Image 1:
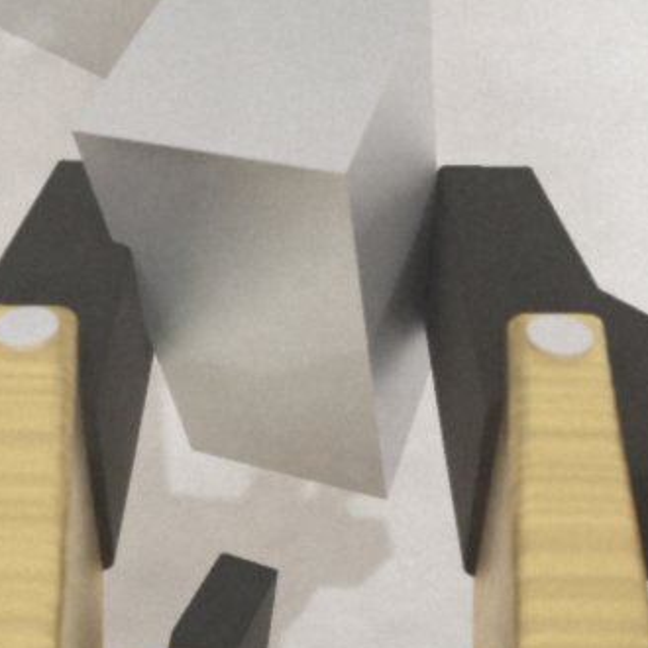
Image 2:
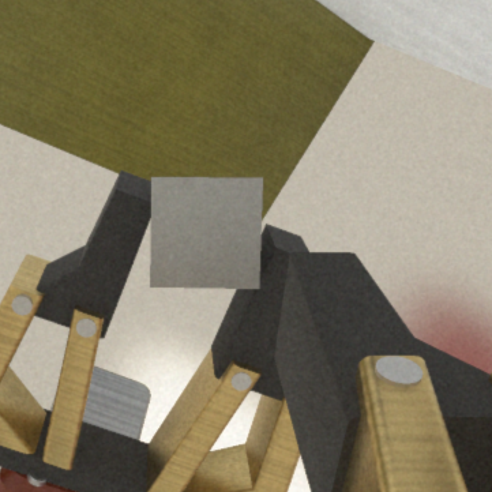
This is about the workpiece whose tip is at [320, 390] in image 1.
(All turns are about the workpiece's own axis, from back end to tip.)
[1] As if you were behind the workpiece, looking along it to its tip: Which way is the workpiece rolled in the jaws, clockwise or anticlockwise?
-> clockwise
